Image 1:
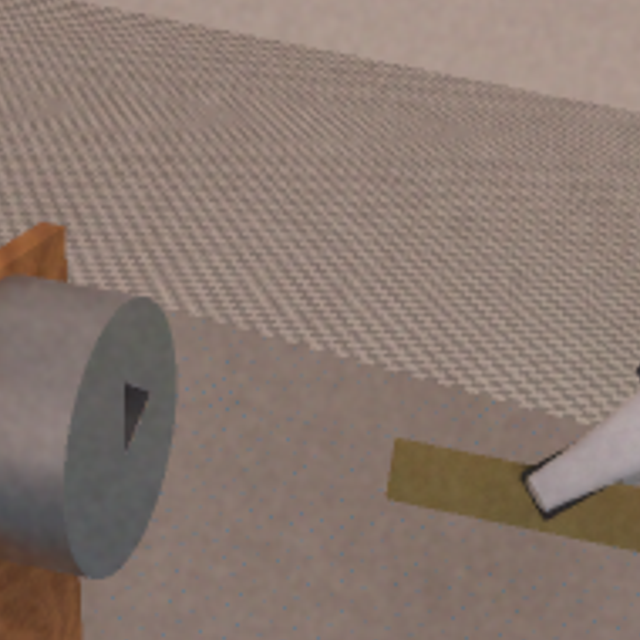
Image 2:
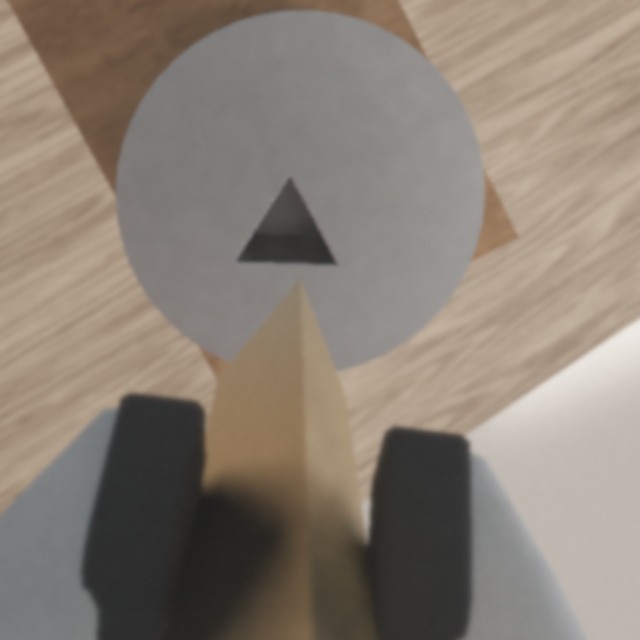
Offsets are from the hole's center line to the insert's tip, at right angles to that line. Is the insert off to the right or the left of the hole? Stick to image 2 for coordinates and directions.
It's off to the left.

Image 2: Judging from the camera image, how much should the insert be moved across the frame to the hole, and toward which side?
2.1 mm toward the right

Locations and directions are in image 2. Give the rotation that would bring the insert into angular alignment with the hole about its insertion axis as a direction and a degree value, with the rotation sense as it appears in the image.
anticlockwise 7 deg

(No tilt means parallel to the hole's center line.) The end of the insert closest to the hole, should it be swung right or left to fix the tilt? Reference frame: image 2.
It should be swung left.
